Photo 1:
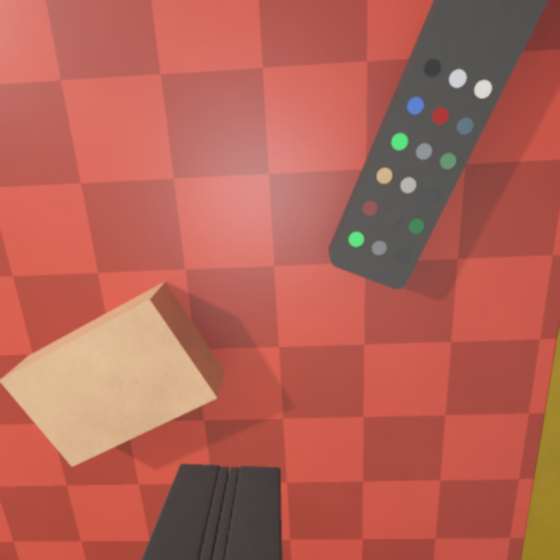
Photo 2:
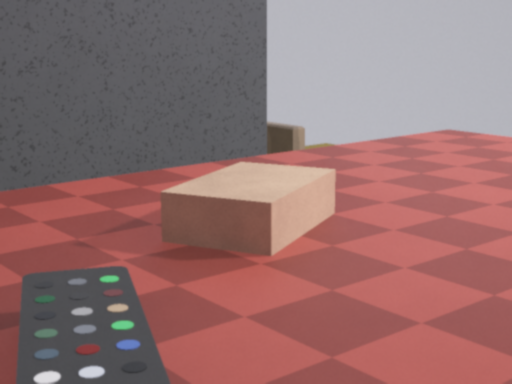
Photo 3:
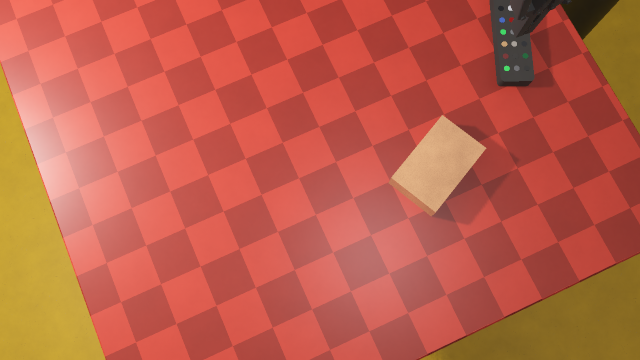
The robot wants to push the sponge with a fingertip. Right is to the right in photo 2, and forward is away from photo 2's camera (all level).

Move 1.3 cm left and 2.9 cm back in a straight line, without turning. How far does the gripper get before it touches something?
All the way
